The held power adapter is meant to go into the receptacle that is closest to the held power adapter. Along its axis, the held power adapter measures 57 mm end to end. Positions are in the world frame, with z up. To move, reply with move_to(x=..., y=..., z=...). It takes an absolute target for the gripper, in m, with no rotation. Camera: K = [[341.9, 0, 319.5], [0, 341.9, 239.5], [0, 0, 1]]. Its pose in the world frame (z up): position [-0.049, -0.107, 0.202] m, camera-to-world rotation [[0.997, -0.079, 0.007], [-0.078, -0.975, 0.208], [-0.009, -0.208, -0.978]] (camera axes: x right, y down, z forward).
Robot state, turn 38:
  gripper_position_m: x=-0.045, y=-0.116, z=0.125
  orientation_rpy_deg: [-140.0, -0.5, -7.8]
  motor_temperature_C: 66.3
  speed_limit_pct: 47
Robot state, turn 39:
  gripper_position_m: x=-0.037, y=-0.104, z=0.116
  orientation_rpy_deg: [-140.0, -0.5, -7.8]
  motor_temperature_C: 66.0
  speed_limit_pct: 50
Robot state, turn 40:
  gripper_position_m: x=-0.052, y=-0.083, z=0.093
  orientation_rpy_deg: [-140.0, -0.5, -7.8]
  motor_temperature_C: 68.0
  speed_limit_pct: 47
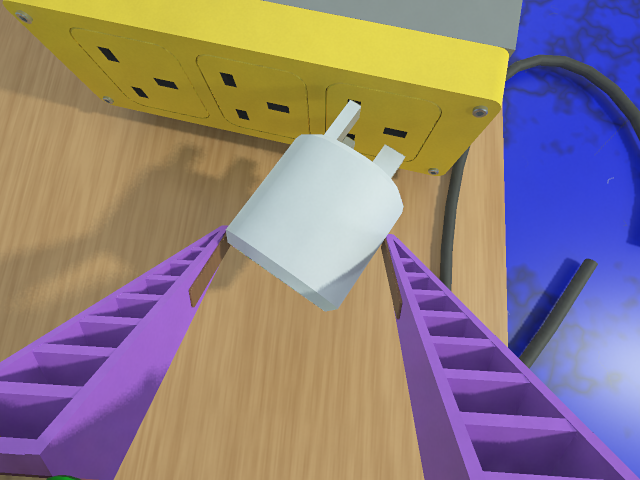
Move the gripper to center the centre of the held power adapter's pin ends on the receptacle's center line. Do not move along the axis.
move_to(x=-0.053, y=-0.083, z=0.082)
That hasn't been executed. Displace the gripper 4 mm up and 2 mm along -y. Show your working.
Now at x=-0.052, y=-0.083, z=0.093
Move by x=0.000, y=-0.002, z=0.004
x: -0.052 + 0.000 = -0.052
y: -0.083 - 0.002 = -0.085
z: 0.093 + 0.004 = 0.097
So: move_to(x=-0.052, y=-0.085, z=0.097)
